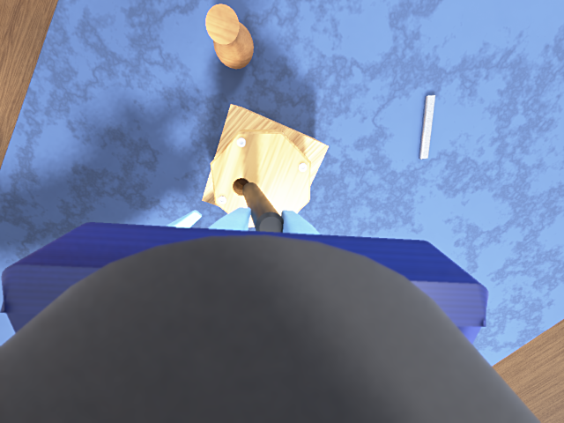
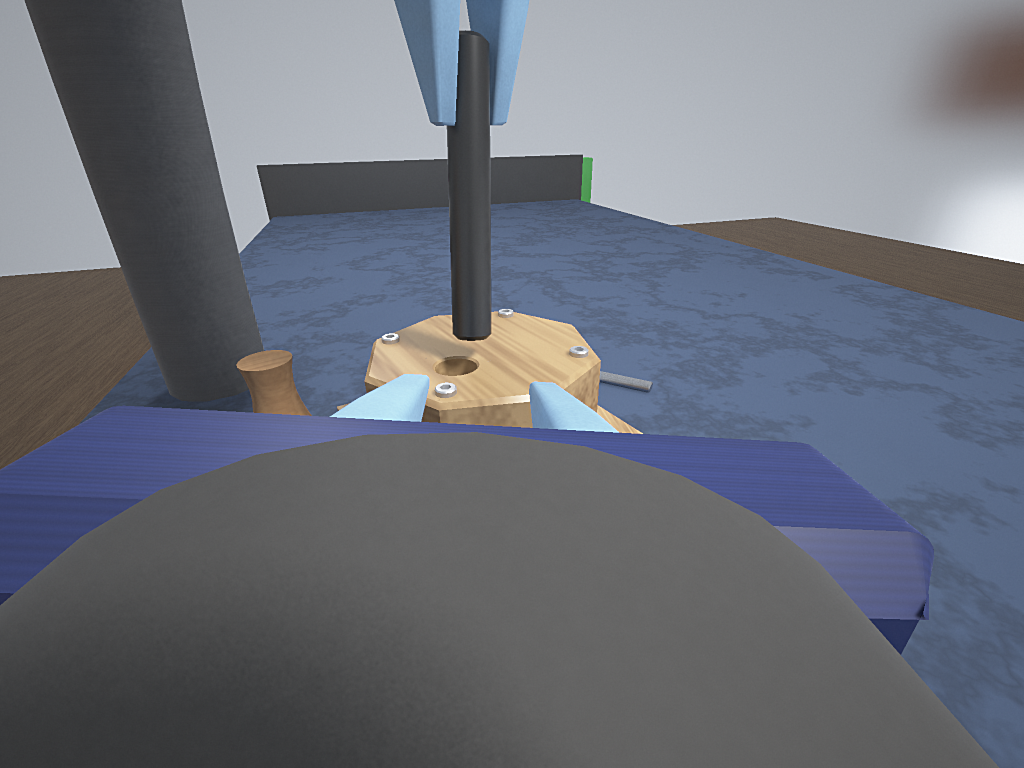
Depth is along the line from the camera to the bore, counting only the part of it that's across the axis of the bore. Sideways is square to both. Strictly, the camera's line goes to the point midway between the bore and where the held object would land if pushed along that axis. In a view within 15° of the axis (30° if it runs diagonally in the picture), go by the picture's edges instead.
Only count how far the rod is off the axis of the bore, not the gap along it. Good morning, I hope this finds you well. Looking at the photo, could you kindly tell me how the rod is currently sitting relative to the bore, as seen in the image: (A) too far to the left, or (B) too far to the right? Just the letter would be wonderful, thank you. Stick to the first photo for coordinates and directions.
B

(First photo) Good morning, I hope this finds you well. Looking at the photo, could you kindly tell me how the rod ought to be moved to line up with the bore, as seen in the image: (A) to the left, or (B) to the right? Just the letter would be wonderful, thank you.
A

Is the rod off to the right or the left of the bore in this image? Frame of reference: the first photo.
The right

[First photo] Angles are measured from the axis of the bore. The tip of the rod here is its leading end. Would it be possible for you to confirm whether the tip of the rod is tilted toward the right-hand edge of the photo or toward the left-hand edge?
It is tilted toward the left-hand edge.

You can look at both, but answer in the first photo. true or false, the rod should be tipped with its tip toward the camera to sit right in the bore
true

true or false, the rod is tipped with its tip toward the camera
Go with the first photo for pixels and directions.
false
